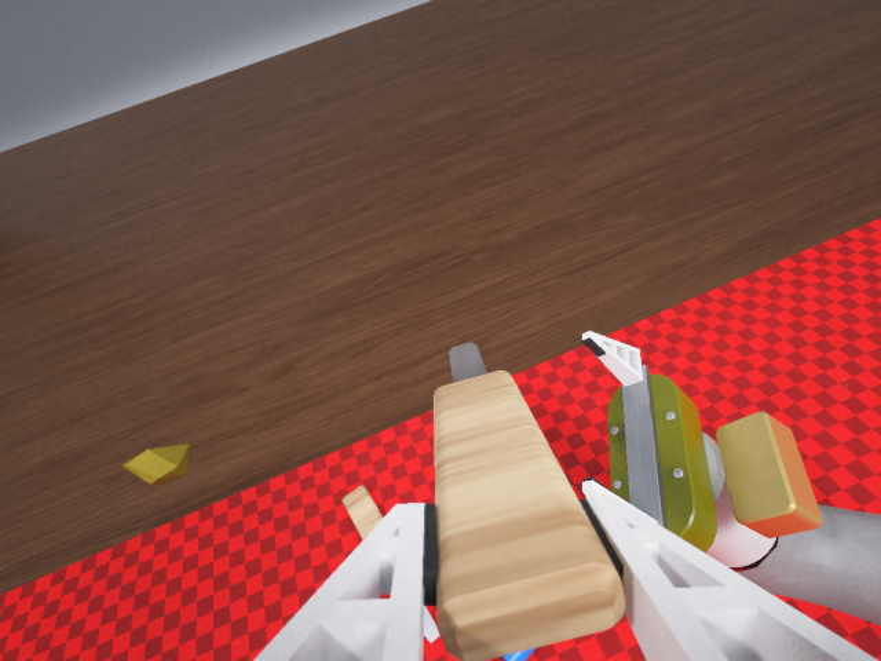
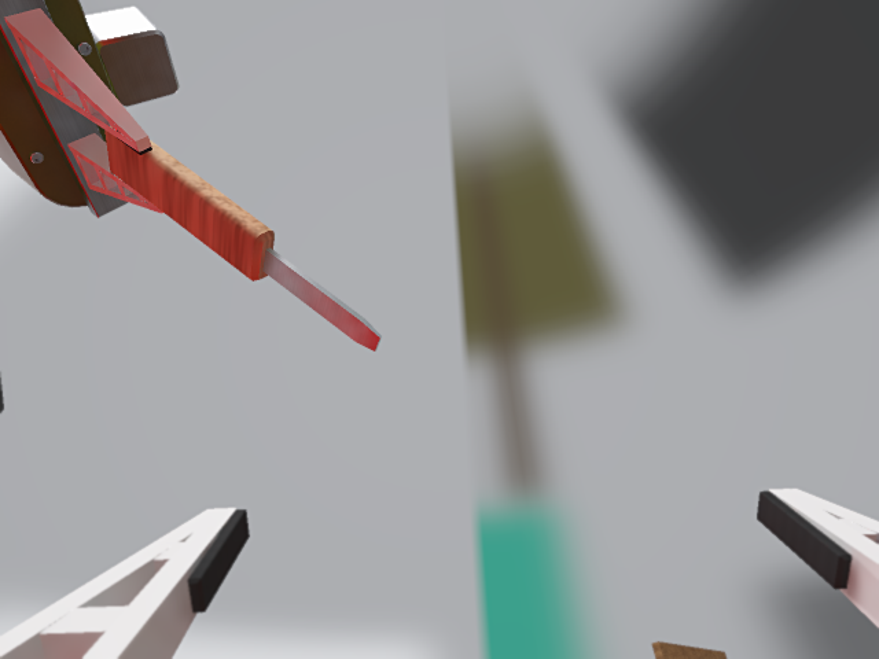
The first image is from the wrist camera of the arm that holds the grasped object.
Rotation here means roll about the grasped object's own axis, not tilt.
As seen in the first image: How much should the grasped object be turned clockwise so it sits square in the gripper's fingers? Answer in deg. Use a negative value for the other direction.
14
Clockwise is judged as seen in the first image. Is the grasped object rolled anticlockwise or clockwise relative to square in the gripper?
Anticlockwise
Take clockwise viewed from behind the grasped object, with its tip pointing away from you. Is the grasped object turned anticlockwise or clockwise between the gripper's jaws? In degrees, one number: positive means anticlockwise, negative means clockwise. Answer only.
14
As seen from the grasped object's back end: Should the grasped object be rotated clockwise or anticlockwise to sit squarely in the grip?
Clockwise
